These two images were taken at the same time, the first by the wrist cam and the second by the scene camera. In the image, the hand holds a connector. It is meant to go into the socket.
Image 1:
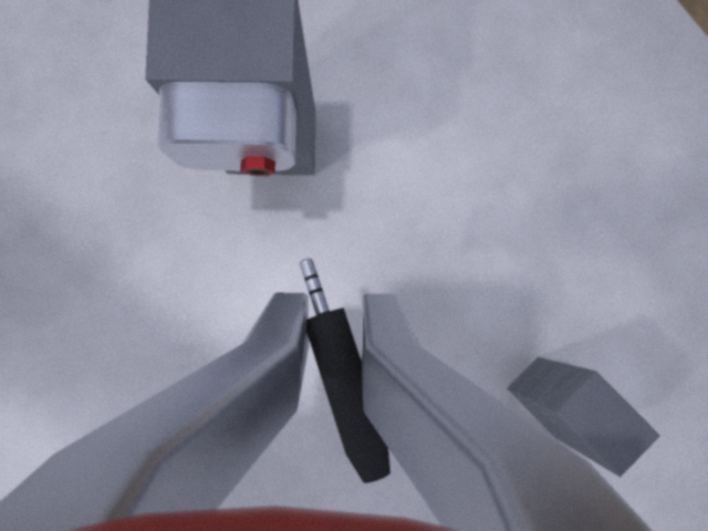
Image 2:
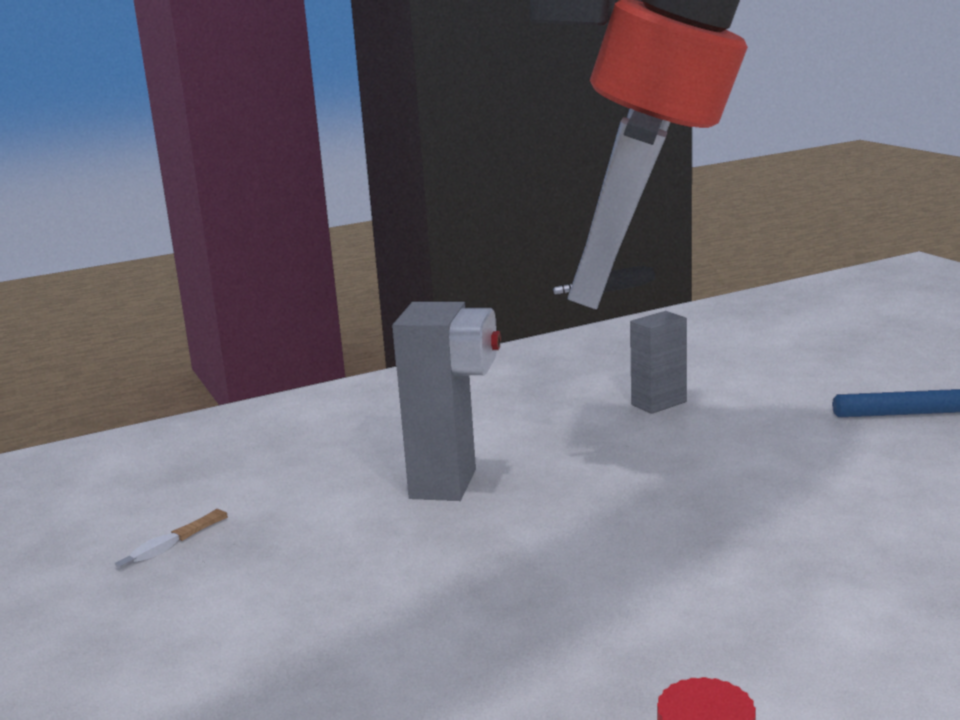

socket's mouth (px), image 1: x=257, y=172
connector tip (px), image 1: x=305, y=259
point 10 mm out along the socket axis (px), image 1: x=256, y=206
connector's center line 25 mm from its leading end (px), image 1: x=338, y=359
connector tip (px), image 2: x=554, y=290
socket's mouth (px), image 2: x=499, y=340
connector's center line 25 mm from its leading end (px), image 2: x=601, y=282
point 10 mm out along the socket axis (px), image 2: x=518, y=341
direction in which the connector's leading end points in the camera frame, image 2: [-0.98, 0.18, -0.07]
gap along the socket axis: 27.2 mm
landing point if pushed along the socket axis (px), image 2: x=502, y=290
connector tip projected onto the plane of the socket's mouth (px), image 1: x=307, y=150
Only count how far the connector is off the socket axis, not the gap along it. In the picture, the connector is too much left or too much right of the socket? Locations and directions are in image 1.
Too much right
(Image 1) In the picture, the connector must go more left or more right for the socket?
More left
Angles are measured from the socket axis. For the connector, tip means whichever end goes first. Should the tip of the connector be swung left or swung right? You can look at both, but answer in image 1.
It should be swung right.
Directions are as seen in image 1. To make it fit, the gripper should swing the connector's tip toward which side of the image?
Right
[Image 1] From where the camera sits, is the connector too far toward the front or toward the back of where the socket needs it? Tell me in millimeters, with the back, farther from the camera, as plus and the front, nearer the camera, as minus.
-23.9 mm
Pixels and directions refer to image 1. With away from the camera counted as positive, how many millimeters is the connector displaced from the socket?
-23.9 mm
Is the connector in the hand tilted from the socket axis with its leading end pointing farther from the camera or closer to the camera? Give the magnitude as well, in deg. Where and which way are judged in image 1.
7° farther
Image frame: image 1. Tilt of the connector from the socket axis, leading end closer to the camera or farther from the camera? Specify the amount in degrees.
7° farther
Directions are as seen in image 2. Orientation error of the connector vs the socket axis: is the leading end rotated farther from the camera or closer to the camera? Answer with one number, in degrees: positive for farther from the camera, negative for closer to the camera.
-17
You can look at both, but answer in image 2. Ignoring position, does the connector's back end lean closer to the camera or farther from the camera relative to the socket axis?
farther
